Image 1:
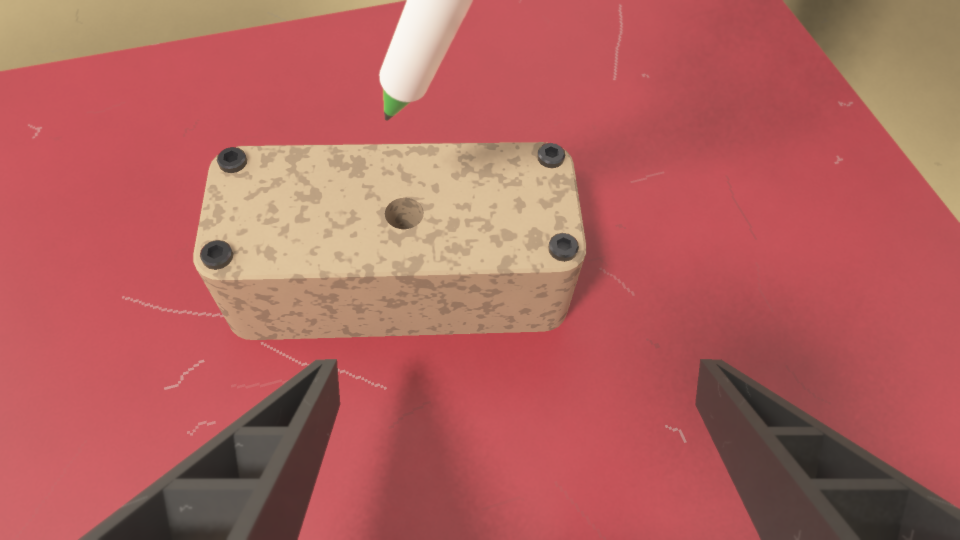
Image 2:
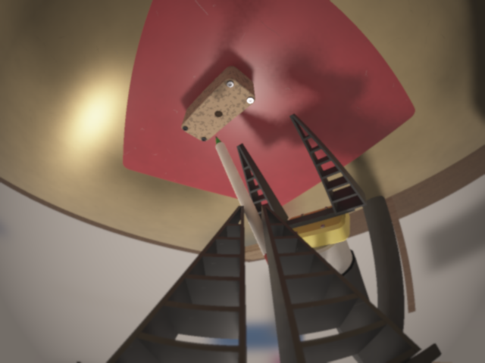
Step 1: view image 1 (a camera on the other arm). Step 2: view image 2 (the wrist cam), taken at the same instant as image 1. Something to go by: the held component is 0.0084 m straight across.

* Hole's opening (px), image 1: (404, 213)
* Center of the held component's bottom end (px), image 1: (386, 118)
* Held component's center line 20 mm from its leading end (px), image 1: (413, 58)
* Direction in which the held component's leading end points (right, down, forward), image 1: [-0.34, 0.30, 0.89]
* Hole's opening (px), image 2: (218, 114)
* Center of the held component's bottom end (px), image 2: (215, 136)
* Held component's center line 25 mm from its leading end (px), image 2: (224, 154)
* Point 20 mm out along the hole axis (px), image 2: (217, 126)
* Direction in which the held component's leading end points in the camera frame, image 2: [-0.37, -0.76, 0.54]
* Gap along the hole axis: 31.9 mm
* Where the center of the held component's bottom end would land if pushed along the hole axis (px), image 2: (218, 115)
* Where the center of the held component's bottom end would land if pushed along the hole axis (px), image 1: (396, 217)

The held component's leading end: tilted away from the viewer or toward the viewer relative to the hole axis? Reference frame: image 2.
Away

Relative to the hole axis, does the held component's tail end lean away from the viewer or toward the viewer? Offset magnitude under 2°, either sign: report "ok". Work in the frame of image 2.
Toward

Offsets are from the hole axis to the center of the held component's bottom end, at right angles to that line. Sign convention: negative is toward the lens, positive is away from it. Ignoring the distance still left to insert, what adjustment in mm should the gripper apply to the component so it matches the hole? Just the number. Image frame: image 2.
-2.1

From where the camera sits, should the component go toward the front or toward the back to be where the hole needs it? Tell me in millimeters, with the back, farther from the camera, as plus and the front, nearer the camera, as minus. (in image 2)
-2.1 mm

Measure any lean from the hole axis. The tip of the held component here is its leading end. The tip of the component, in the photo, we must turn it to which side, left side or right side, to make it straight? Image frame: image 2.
right

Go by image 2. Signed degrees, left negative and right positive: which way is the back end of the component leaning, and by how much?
+20°
